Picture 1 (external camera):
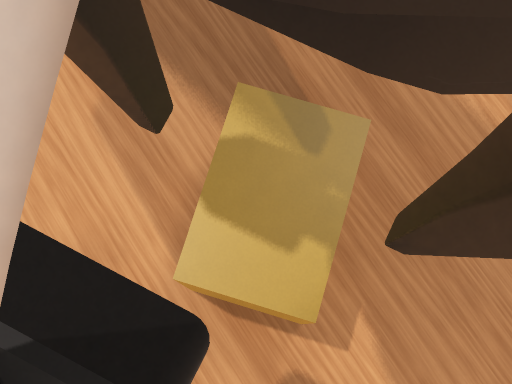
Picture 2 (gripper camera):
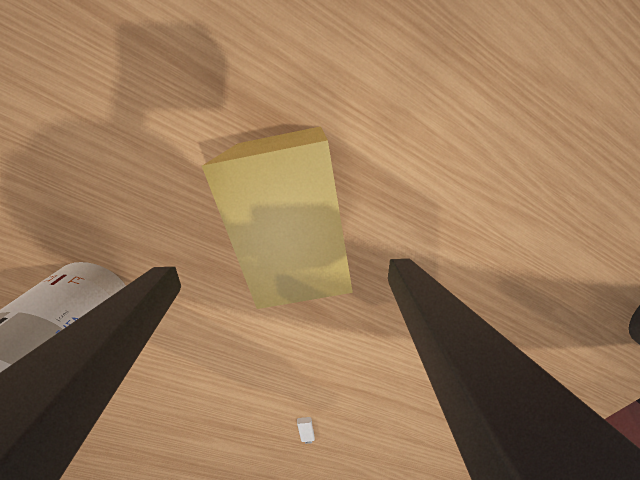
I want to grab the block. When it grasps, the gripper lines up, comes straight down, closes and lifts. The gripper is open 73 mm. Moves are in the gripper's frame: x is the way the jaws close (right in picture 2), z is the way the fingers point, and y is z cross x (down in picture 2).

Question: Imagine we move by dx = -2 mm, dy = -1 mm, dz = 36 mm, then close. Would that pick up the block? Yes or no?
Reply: Yes
